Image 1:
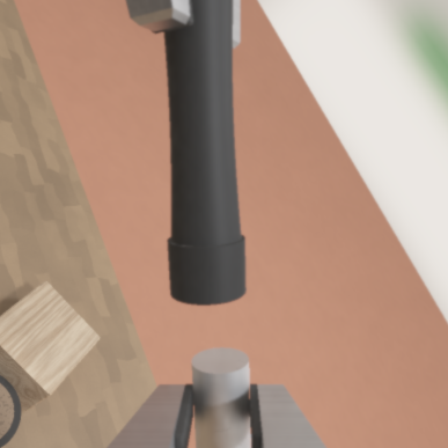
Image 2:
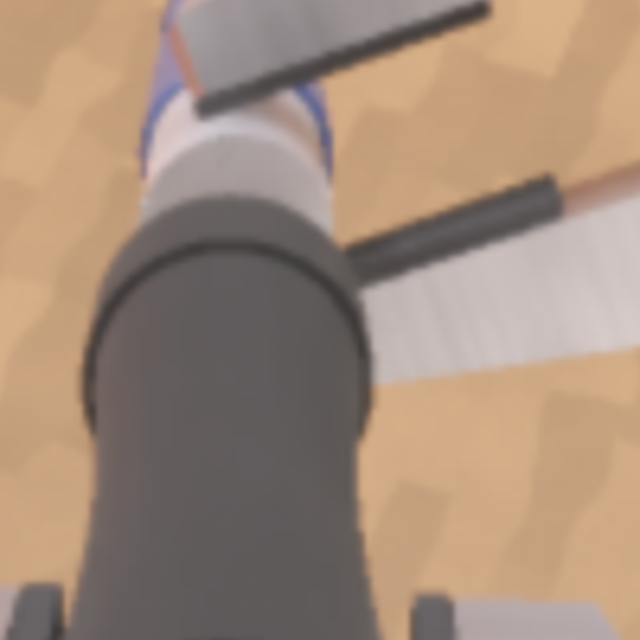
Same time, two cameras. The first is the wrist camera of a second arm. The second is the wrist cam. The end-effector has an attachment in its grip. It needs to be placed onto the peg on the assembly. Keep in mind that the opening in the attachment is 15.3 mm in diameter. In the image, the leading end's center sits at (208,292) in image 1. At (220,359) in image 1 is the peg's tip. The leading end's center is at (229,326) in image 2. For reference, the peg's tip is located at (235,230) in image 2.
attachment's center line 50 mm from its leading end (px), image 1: (200,82)
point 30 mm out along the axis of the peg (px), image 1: (216,246)
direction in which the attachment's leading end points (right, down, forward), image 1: [0.02, 0.97, 0.25]
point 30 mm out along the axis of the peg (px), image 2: (234,333)
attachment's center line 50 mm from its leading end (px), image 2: (224,579)
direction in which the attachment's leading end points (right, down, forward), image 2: [-0.05, -0.12, 0.99]
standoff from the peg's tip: 18 mm
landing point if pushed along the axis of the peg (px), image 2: (230,265)
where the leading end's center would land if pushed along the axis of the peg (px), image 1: (210,357)
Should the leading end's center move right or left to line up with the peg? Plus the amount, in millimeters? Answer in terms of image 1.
right, 2 mm
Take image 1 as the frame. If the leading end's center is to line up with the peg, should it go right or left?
right
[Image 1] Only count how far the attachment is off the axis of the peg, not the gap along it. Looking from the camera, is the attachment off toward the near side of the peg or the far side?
Far side
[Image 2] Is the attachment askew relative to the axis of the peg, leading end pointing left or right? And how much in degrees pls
0 deg
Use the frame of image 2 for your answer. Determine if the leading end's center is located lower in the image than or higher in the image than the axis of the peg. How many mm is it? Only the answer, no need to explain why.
lower, 3 mm
